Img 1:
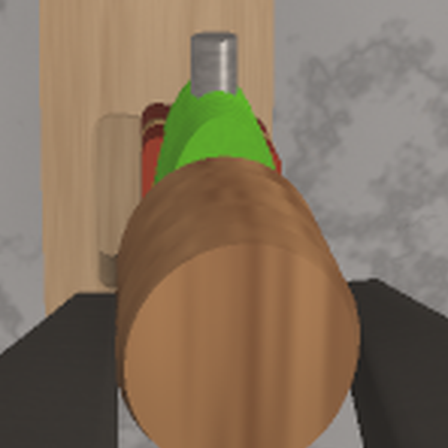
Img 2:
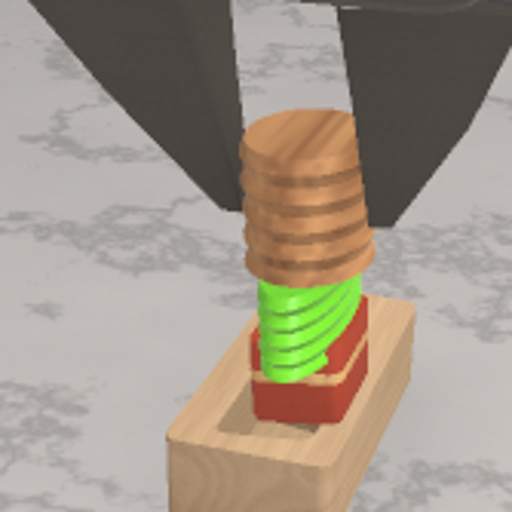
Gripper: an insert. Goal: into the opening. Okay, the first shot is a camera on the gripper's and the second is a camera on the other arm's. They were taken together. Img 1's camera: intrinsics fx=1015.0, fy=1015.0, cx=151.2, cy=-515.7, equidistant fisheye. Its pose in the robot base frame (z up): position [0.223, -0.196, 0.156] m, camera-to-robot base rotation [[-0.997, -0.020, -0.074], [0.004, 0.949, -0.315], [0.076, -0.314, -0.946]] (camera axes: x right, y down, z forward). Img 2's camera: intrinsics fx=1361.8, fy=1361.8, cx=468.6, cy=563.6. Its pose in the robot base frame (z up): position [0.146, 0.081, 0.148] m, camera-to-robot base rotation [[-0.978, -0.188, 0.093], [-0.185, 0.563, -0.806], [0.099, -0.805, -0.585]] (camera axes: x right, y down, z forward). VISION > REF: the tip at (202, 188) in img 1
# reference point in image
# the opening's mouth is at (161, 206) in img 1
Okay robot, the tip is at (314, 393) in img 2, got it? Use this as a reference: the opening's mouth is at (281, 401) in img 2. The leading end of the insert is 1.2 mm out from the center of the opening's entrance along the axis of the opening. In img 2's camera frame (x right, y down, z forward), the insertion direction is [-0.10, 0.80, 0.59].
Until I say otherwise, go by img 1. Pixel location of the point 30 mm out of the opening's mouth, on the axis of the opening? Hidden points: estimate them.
(184, 300)

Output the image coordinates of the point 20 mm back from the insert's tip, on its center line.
(214, 245)

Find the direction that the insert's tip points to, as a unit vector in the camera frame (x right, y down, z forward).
[-0.02, 0.31, 0.95]

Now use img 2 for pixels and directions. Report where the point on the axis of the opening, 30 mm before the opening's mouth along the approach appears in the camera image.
(284, 253)

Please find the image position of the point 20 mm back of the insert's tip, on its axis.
(311, 296)

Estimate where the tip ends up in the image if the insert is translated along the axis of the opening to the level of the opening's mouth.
(313, 399)

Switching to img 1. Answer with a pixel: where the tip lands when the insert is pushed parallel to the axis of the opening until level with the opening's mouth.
(201, 185)

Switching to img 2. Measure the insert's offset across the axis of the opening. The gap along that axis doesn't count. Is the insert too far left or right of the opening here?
right

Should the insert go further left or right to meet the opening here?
left

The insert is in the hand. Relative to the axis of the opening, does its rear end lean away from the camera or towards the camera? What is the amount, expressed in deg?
1° away

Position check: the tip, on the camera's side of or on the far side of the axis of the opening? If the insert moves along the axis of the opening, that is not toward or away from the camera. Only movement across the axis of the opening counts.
Far side

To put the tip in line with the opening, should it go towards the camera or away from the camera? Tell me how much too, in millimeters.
1.5 mm towards

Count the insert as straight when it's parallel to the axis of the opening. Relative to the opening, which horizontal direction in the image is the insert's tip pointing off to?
Right

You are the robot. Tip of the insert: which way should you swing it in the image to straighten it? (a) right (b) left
b

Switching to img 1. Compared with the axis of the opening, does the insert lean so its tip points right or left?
Right
